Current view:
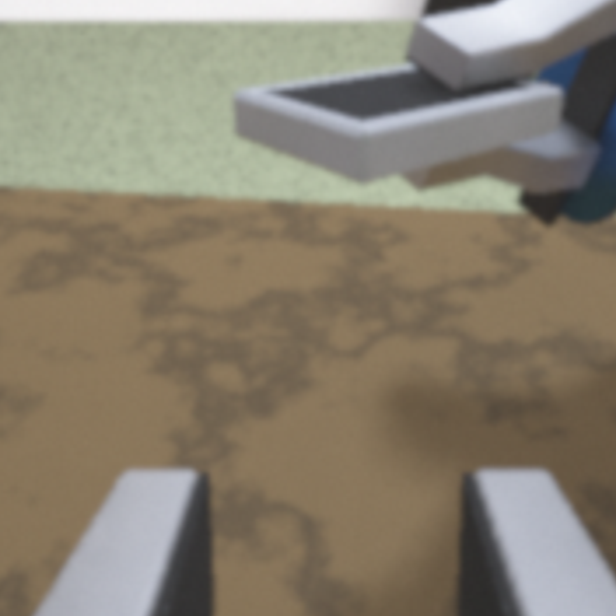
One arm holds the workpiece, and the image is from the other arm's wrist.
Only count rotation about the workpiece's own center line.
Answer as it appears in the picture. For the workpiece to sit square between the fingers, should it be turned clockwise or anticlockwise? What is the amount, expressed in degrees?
clockwise, 18.9 degrees
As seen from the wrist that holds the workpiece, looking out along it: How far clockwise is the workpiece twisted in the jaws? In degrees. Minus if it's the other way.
18.9
